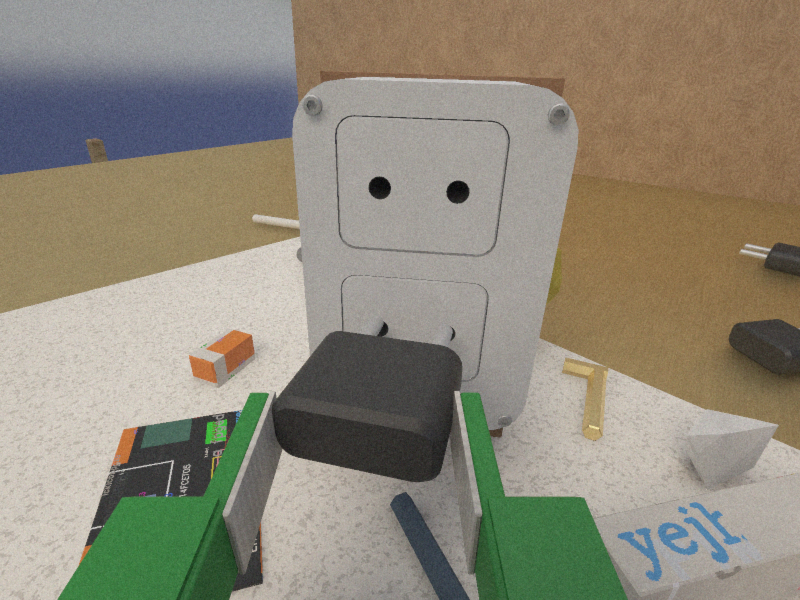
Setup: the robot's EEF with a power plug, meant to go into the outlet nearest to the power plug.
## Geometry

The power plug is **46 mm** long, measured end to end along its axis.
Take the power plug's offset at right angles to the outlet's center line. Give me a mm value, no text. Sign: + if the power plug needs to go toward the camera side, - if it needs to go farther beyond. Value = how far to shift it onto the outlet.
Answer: -4
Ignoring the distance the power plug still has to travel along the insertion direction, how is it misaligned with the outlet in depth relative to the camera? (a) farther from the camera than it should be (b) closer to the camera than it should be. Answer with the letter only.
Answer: b
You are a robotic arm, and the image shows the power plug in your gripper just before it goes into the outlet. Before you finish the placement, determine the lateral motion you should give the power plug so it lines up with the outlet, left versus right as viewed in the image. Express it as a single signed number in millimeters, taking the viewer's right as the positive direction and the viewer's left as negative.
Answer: +1 mm
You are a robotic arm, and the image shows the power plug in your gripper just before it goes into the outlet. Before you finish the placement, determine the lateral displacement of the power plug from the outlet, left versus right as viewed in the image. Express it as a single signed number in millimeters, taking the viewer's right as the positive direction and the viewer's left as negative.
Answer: -1 mm
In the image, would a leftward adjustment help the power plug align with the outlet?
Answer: No
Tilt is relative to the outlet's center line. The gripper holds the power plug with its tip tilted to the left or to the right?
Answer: The tip is tilted to the right.
